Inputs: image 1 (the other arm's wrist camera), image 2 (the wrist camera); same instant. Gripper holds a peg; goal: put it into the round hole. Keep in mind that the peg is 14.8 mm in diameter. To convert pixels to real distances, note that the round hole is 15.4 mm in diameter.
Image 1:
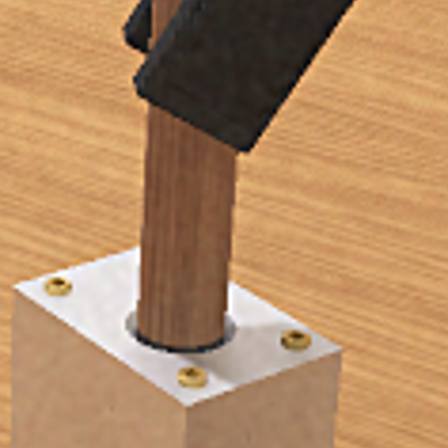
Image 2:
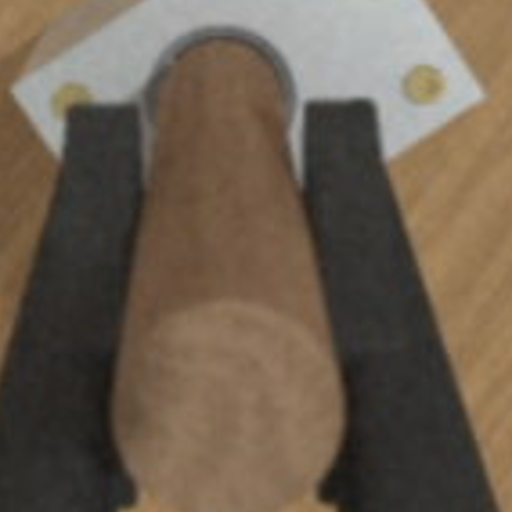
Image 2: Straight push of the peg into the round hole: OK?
Yes. It's lined up and straight, so guide it straight in.
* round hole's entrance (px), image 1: (180, 326)
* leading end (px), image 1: (181, 325)
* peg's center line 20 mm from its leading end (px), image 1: (187, 216)
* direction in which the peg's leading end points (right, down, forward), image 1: [-0.03, 0.90, 0.44]
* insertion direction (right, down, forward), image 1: [-0.03, 0.90, 0.44]
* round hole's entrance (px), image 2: (220, 99)
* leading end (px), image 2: (219, 100)
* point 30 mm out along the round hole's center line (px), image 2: (221, 164)
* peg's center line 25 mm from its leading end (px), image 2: (221, 153)
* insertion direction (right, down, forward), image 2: [-0.01, -0.08, 1.00]
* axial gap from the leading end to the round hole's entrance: 0.2 mm
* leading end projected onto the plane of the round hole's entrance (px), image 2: (219, 99)
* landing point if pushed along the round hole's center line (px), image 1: (180, 326)
